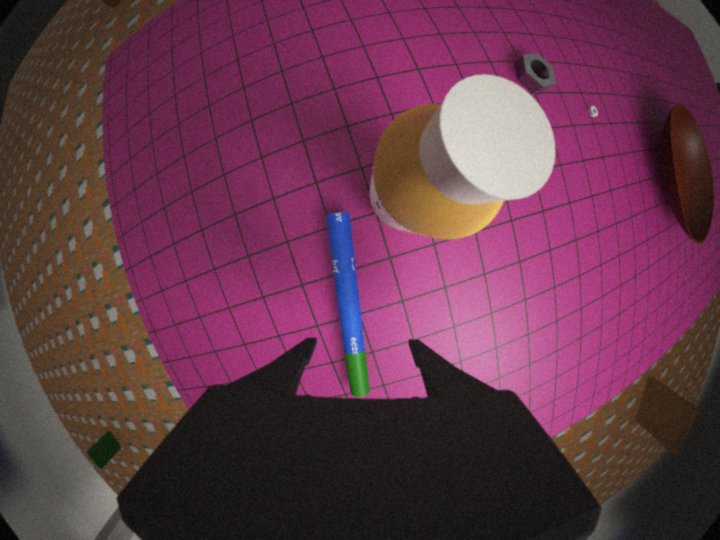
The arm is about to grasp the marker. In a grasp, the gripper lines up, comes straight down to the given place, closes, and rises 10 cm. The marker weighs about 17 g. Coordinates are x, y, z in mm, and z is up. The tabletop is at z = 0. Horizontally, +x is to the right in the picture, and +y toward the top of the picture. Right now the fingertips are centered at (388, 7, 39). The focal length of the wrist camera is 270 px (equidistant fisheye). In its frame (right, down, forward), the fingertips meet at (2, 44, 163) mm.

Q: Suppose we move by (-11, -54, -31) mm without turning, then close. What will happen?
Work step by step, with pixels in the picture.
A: Open fingertips: (314, 382) and (384, 384)
Their height above the table: 8 mm
Way in: clear.
The fingers overlap it by 8 mm from their tips.
Width at the pads: 15 mm
Once gripped, the pads press on it about 5° from head-on.
Weight: about 17 g
Center of mass: (349, 312), 62 mm horizontally from the middle of where it's gripped
The pads can hold that.
Answer: It's held firmly, and lifts cleanly.
